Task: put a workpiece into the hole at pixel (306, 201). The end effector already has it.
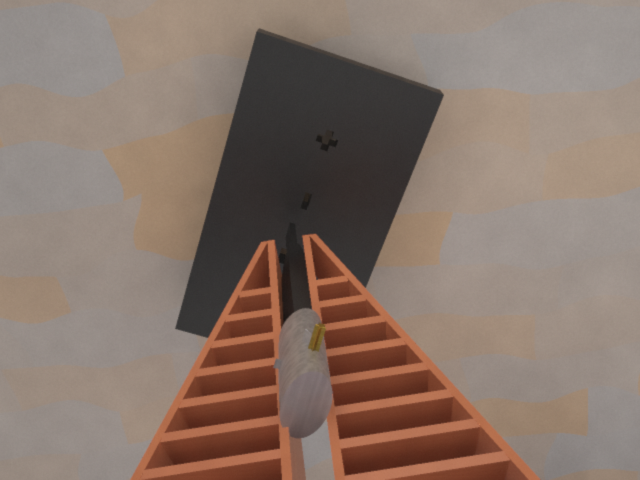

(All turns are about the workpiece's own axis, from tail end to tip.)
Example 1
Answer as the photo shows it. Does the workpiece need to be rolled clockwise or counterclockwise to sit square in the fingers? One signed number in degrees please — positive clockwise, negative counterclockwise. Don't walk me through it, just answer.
-23
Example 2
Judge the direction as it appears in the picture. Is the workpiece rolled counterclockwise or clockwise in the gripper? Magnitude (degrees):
23 degrees clockwise
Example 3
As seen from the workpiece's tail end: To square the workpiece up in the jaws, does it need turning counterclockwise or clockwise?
Counterclockwise
